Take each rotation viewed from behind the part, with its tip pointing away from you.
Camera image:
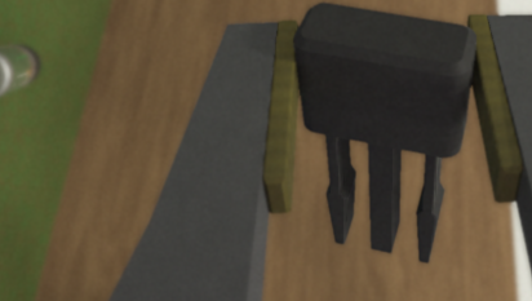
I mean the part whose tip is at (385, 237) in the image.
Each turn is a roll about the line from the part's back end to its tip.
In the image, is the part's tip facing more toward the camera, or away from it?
away
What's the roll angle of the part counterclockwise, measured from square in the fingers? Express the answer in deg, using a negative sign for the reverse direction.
-17
